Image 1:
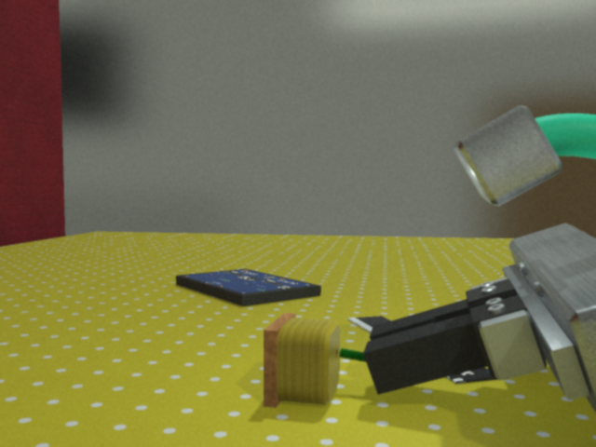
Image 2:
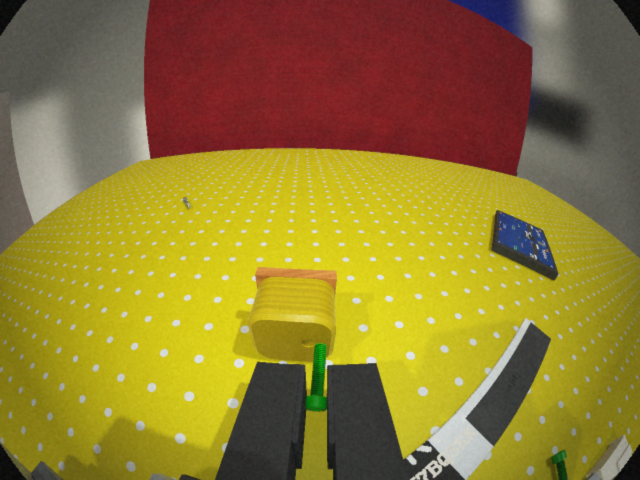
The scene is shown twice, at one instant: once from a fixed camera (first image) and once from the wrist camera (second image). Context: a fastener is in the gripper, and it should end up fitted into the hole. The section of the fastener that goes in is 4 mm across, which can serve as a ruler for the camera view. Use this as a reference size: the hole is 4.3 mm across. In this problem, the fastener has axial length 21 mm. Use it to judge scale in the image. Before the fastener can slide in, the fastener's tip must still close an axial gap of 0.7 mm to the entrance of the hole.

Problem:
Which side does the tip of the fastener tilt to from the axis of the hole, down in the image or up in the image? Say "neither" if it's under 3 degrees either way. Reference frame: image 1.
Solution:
up
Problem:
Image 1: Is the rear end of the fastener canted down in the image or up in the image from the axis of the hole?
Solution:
down
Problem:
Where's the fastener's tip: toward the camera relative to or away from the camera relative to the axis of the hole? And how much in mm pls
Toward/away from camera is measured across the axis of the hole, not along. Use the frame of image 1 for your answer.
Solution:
away, 3.8 mm
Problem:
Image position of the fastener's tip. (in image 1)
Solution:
(340, 352)
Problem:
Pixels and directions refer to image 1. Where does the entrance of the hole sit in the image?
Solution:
(337, 355)
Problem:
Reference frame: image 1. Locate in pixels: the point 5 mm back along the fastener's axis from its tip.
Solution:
(353, 355)
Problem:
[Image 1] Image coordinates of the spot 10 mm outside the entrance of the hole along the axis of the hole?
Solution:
(364, 356)
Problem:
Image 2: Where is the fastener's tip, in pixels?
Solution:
(320, 345)
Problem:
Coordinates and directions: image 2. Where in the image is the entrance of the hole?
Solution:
(308, 343)
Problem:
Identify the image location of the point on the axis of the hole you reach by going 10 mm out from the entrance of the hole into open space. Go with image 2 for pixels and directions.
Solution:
(307, 370)
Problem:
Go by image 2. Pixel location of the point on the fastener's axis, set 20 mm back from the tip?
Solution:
(316, 405)
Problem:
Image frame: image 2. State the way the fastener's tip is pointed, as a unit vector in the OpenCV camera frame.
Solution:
[0.06, -0.60, 0.80]
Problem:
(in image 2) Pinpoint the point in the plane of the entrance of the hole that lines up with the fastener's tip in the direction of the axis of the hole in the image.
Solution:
(320, 344)
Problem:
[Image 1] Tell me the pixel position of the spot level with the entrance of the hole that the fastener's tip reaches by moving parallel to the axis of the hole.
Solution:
(338, 352)
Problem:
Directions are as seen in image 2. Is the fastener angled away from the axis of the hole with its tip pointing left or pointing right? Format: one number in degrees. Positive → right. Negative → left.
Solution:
2.8
